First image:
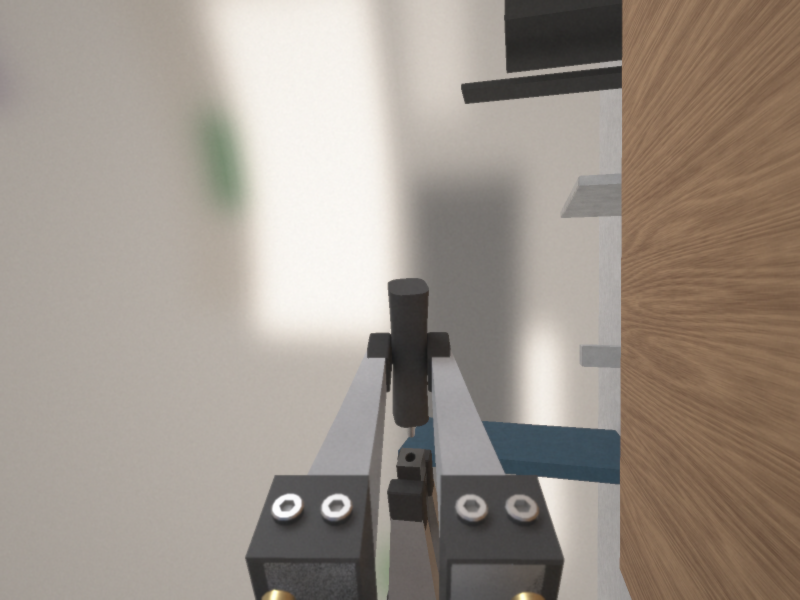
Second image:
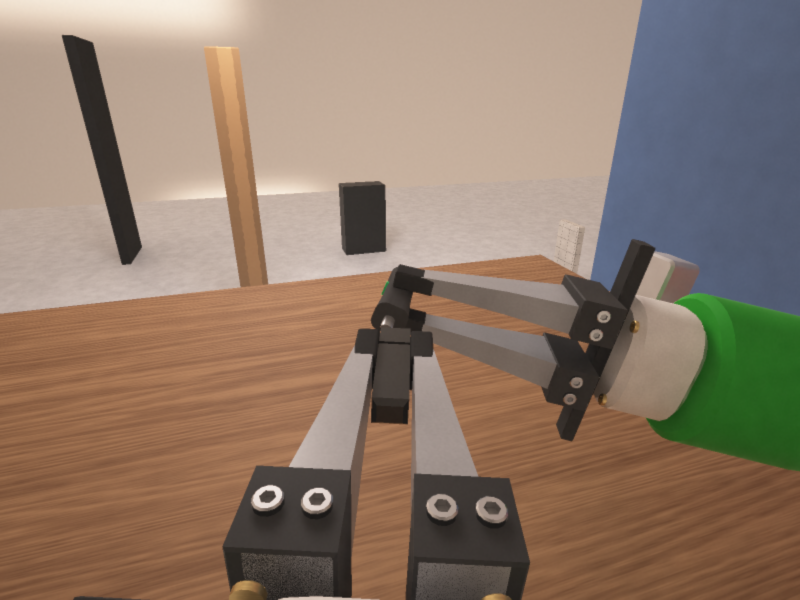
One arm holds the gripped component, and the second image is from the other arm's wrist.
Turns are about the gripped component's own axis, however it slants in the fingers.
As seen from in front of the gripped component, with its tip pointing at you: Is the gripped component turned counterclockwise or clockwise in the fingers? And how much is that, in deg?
Clockwise, 11°

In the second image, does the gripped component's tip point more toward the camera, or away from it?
Toward

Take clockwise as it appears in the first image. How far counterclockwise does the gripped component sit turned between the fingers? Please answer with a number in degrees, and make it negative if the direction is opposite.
11

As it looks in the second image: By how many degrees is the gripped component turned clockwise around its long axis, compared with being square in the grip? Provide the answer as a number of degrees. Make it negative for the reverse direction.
11
